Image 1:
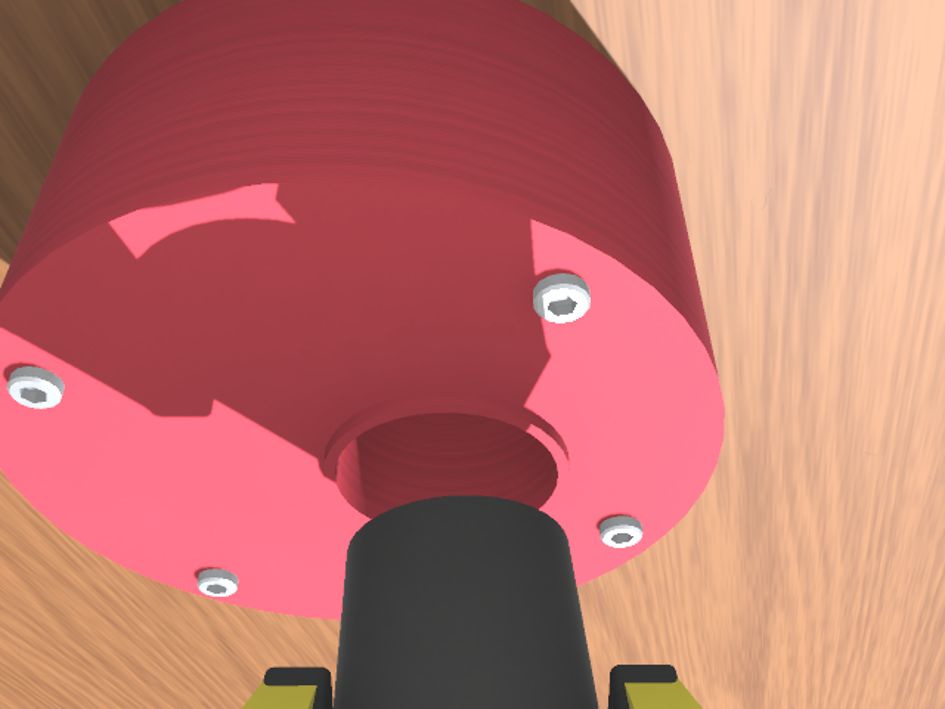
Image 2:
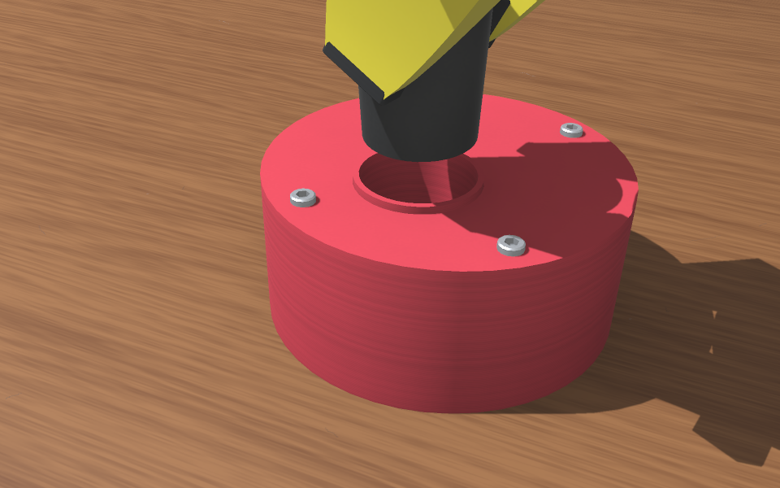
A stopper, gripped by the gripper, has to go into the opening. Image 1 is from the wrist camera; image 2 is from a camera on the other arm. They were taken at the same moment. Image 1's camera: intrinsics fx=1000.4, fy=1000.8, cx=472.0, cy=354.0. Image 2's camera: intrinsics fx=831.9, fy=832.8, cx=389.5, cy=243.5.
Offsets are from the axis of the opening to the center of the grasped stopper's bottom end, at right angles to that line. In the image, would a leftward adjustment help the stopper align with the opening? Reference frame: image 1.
Yes
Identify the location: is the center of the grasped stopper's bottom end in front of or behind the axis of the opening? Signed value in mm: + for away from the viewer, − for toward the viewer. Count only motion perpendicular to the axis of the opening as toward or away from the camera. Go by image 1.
-1.1
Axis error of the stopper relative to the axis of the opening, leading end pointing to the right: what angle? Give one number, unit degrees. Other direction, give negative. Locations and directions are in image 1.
-3
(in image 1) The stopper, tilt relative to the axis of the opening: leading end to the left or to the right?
Left
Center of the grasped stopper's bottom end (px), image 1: [458, 555]
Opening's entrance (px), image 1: [446, 479]
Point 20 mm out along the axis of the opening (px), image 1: [445, 611]
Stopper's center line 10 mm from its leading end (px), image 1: [461, 626]
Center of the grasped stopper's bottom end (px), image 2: [419, 133]
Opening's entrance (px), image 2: [418, 173]
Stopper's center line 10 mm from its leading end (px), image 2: [420, 96]
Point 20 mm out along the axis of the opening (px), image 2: [421, 102]
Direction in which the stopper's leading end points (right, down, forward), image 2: [0.00, 0.81, 0.58]
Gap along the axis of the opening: 12.5 mm
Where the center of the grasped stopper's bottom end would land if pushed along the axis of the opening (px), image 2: [418, 176]
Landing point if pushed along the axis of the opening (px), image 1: [458, 475]
